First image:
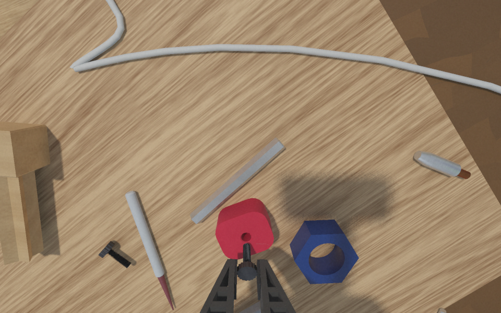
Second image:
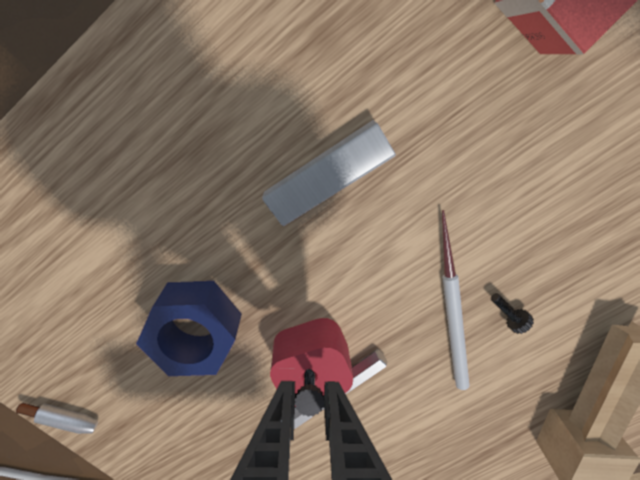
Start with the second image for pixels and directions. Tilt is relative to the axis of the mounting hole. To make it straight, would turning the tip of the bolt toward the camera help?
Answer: Yes
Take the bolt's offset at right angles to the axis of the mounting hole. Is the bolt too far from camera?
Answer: No
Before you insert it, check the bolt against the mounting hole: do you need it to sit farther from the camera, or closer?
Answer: Farther
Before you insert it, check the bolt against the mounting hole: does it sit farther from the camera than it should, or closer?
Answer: Closer
